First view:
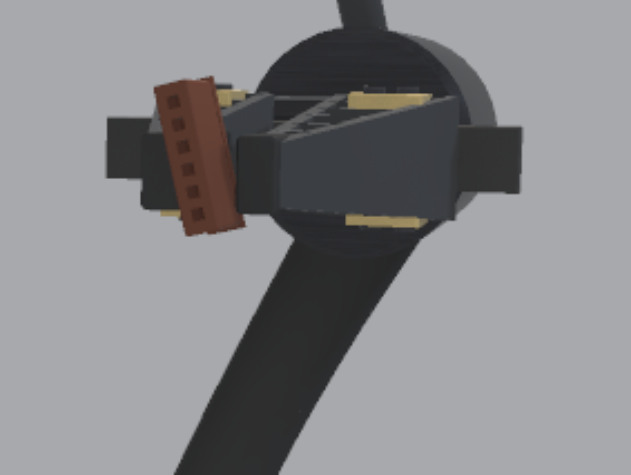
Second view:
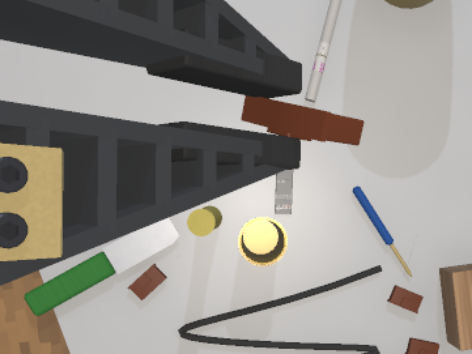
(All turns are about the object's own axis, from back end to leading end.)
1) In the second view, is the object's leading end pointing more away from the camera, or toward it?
away

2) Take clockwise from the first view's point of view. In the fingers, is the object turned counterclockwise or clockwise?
counterclockwise

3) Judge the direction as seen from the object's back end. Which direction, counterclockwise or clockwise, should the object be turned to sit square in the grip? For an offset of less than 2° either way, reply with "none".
counterclockwise

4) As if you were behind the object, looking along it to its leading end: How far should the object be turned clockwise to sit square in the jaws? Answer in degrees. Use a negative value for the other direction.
-14

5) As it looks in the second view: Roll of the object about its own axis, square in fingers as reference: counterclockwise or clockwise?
clockwise

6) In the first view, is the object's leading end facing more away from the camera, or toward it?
toward
